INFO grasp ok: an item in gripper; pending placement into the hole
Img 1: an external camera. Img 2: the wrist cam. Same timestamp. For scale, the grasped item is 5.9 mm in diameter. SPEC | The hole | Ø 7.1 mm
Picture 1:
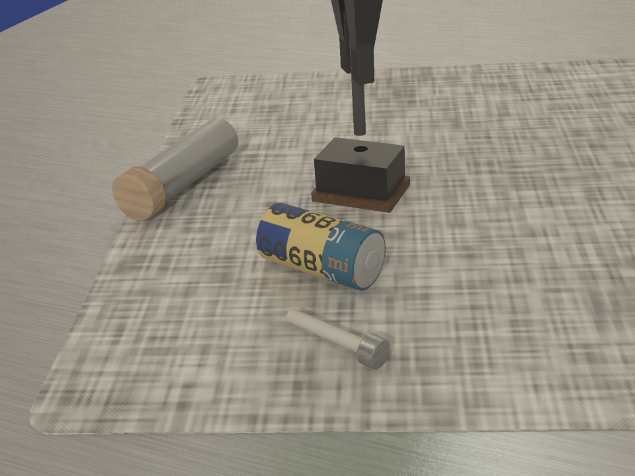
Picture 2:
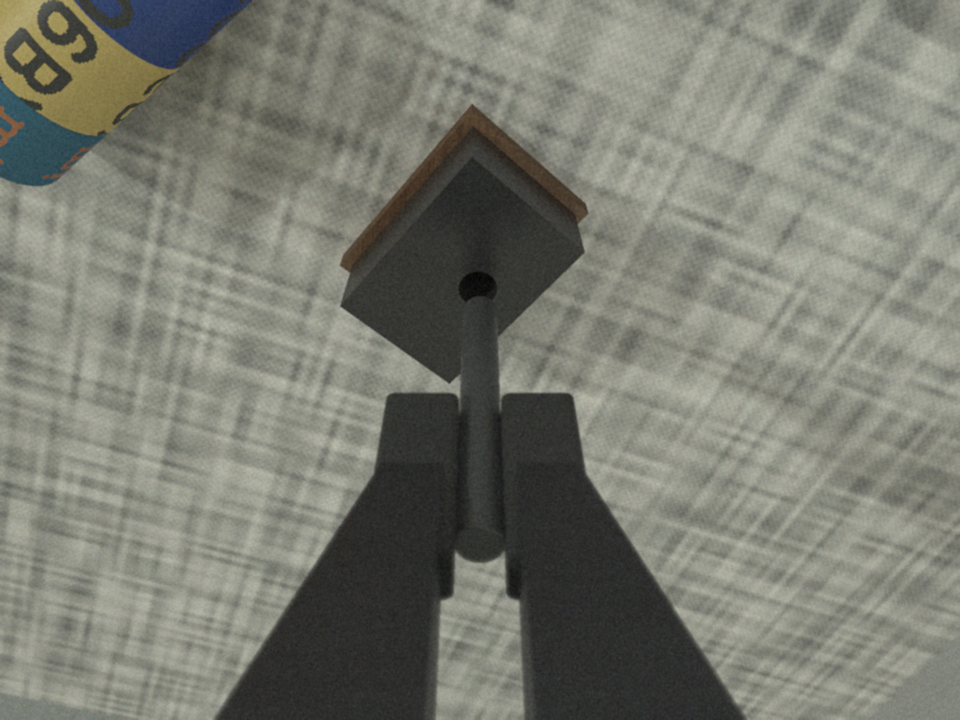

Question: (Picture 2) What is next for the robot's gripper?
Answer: It's lined up and straight, so guide it straight in.
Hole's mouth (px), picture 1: [360, 149]
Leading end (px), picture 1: [359, 133]
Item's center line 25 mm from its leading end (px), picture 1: [357, 84]
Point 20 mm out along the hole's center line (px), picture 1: [358, 111]
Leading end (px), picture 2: [480, 311]
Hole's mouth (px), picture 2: [477, 288]
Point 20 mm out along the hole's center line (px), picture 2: [477, 346]
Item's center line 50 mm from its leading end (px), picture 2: [480, 514]
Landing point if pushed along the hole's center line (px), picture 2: [480, 289]
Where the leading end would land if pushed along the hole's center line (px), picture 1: [360, 148]
